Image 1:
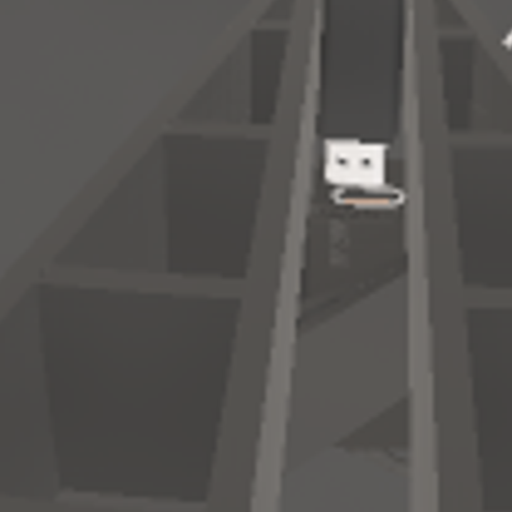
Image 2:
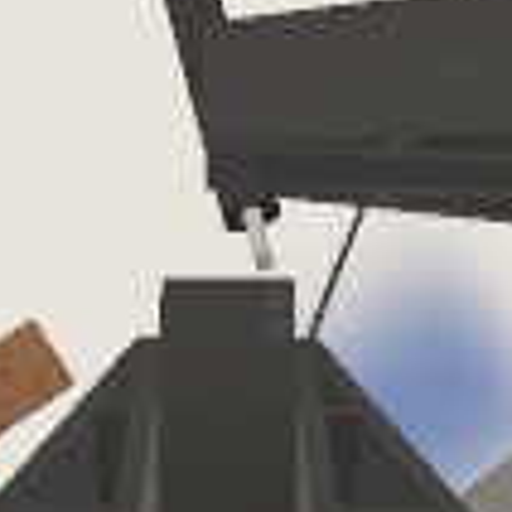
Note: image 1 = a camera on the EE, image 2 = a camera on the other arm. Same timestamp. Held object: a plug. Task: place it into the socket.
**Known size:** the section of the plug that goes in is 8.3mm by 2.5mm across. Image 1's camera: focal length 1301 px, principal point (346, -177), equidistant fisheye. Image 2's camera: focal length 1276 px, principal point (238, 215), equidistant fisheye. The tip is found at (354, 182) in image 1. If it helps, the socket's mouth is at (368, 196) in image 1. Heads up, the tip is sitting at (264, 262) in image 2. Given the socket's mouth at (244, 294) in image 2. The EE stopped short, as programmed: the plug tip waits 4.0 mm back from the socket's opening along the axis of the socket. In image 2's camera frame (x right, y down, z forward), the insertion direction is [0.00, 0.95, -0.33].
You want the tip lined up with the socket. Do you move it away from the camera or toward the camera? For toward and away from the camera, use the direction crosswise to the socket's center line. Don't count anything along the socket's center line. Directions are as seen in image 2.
away

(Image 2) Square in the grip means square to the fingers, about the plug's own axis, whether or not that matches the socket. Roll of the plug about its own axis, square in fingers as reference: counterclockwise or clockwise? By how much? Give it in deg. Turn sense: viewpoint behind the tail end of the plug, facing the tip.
clockwise, 5°

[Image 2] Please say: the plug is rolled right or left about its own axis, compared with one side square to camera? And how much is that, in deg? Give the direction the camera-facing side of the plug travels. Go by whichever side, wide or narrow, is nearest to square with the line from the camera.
Hard to tell from this view: probably between 10° left and 28° right. I'd look again from closer, or from another side.

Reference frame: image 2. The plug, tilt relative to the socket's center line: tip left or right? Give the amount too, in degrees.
right, 15°

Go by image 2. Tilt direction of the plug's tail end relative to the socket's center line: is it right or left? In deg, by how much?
left, 15°

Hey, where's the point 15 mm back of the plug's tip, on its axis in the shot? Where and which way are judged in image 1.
(360, 81)

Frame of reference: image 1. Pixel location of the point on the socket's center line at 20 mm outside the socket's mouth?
(373, 75)

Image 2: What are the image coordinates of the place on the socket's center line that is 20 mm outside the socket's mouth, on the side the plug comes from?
(244, 159)

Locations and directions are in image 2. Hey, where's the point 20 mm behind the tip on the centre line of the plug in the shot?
(229, 133)

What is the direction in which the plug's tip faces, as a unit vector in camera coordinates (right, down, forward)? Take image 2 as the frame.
[0.25, 0.91, -0.34]

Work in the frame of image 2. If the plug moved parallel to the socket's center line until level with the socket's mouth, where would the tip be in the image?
(264, 290)

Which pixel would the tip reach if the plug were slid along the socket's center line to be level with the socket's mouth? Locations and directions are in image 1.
(353, 205)
